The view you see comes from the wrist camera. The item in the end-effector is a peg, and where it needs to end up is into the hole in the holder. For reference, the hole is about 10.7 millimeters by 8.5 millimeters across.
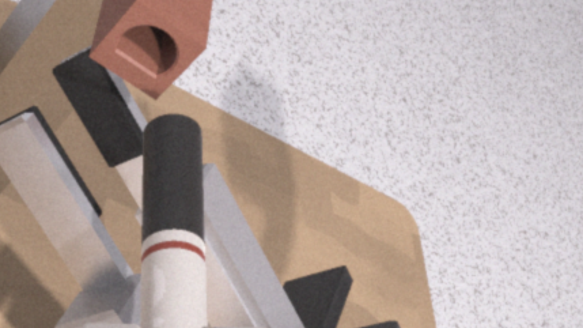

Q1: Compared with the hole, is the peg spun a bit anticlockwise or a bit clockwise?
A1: anticlockwise

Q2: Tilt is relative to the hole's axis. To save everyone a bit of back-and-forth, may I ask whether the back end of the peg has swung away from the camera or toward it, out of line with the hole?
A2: Away

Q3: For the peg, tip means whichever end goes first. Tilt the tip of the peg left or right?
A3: Right

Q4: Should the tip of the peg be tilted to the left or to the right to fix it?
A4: The tip should be tilted to the right.

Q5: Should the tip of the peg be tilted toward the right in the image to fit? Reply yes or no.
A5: yes

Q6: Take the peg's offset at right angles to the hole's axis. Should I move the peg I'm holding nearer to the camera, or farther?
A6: I should move it nearer.

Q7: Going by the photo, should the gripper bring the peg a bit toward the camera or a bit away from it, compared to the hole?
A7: A bit toward the camera, 6.4 mm.

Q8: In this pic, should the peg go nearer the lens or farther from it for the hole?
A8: Nearer

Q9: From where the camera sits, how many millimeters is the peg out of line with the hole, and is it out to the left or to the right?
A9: 7.0 mm, to the right

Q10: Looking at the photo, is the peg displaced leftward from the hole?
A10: No

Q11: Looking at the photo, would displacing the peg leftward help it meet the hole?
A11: Yes
